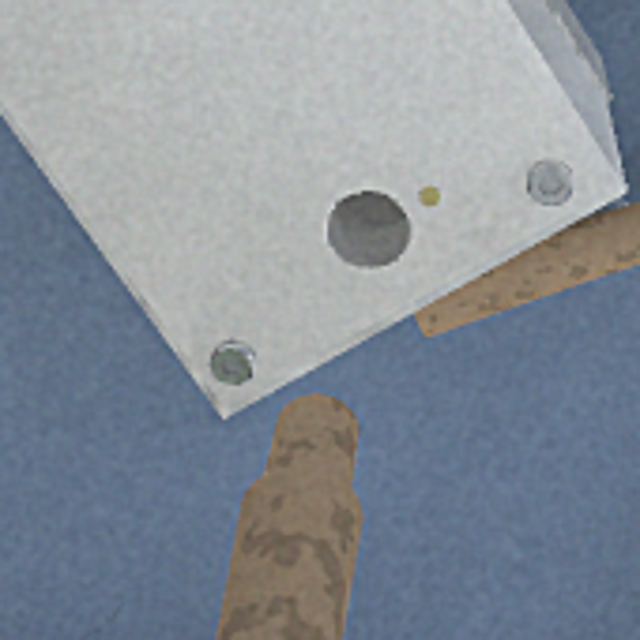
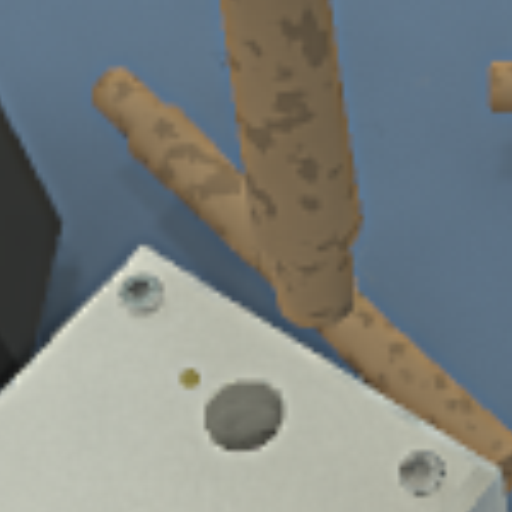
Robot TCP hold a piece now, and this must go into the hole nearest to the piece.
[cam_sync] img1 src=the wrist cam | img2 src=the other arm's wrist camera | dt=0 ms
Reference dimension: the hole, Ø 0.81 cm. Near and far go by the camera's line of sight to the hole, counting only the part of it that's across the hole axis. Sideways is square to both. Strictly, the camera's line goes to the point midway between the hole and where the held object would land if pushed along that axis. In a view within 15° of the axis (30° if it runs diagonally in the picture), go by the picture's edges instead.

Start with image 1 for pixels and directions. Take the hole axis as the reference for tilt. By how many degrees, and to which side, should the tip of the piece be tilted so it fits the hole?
3° to the right
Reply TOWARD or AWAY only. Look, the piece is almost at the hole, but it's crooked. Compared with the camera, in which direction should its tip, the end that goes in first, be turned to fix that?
AWAY
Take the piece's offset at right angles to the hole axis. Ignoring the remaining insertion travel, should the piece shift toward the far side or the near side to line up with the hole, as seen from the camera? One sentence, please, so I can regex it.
It should shift toward the near side.
